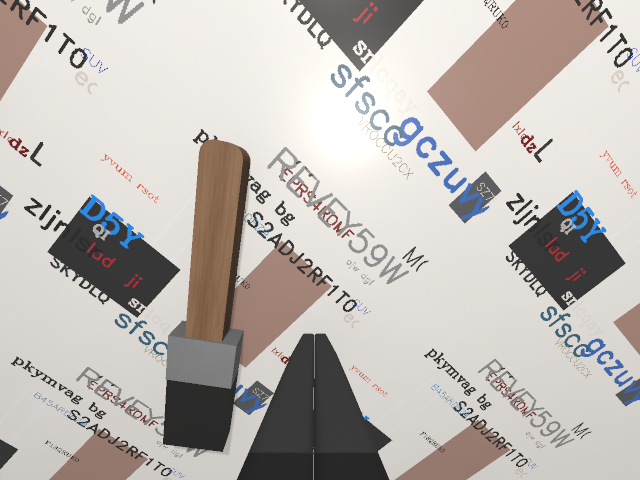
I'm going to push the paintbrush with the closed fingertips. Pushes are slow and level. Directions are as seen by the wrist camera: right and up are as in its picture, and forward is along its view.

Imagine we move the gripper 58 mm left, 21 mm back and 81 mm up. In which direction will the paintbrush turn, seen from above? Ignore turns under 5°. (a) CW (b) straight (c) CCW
c
